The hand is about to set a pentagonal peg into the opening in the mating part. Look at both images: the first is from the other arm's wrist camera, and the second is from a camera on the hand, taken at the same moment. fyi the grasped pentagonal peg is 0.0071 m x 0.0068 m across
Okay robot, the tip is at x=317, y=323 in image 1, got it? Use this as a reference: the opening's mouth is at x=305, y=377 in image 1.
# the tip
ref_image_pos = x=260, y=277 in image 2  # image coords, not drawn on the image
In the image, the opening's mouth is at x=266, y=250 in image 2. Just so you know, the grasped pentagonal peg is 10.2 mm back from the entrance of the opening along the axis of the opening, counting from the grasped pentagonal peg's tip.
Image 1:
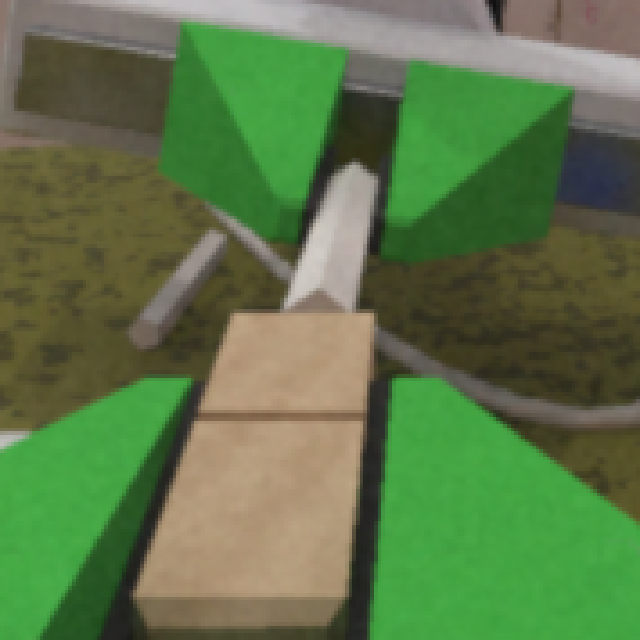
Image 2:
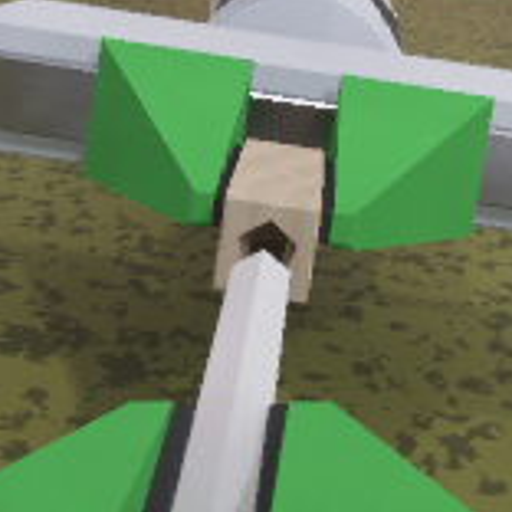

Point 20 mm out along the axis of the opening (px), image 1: x=324, y=278
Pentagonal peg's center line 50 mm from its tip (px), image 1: x=352, y=192
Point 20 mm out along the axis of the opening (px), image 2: x=256, y=306
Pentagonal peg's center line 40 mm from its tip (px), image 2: x=220, y=491
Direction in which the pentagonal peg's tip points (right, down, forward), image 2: [0.04, -0.21, 0.98]
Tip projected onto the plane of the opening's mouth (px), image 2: x=265, y=251
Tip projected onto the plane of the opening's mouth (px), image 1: x=306, y=378

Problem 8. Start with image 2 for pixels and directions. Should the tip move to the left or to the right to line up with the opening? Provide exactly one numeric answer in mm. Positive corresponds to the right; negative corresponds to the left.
0

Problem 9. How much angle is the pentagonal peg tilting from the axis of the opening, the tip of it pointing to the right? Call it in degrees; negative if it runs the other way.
0

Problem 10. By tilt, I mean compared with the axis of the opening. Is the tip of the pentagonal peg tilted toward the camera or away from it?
toward

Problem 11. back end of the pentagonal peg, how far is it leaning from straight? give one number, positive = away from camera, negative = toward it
+7°

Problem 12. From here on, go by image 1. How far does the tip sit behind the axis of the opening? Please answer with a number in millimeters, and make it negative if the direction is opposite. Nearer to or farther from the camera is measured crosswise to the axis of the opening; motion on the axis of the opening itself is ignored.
0
